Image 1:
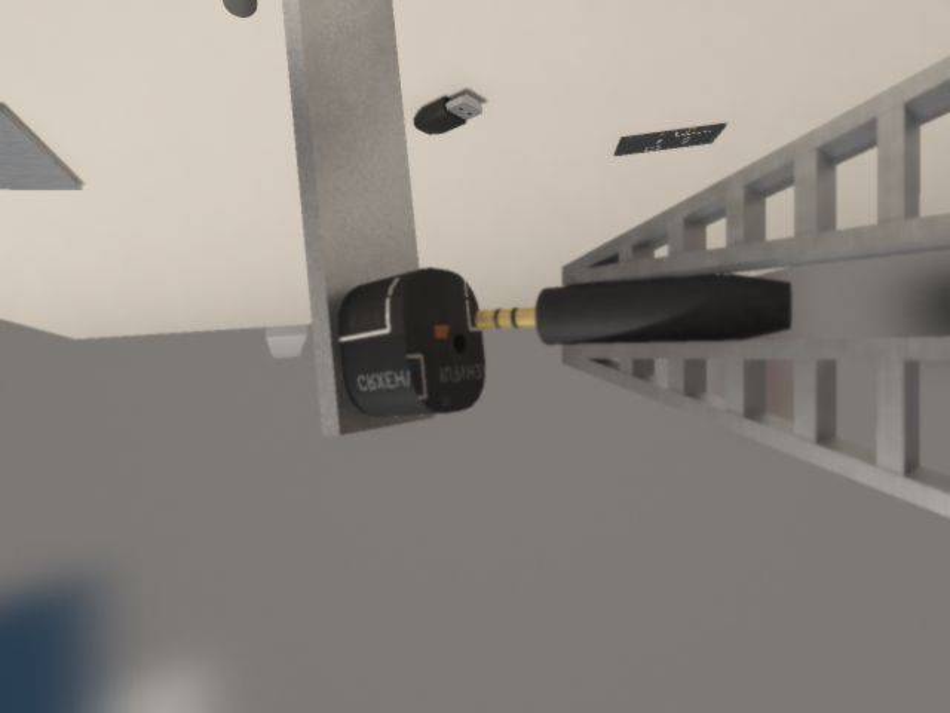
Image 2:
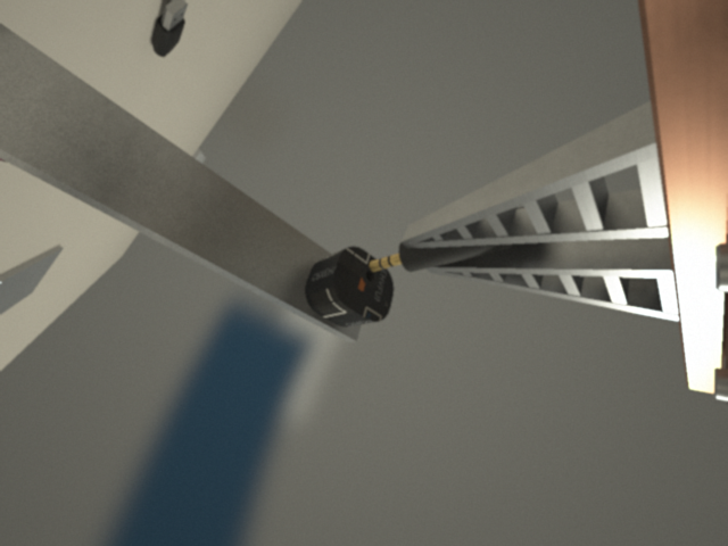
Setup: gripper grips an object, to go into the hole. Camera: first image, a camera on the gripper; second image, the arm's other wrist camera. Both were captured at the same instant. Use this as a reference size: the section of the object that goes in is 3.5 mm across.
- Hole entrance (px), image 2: (370, 276)
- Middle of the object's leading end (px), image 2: (371, 266)
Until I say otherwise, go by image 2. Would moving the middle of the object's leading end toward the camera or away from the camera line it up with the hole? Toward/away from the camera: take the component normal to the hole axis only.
Away
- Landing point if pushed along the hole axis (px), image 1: (458, 323)
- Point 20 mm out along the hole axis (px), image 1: (555, 329)
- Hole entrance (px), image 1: (459, 343)
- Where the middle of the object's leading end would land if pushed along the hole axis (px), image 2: (362, 269)
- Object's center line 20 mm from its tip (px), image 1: (581, 314)
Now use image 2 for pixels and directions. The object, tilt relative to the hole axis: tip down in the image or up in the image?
Up
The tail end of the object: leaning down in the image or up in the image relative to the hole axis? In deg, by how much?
2.7 deg down
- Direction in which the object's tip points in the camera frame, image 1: [-0.83, 0.00, 0.56]
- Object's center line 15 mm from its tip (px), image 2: (410, 255)
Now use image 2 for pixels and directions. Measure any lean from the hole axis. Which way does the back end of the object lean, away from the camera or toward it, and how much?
Away from the camera, 5.9 degrees.
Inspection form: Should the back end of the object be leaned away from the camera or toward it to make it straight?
The back end should be leaned 5.9° toward the camera.
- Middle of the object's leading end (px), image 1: (478, 319)
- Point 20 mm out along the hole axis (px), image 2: (416, 261)
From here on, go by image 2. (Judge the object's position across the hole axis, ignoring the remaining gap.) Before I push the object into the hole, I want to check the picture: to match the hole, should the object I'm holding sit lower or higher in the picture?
lower
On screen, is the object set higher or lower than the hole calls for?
higher
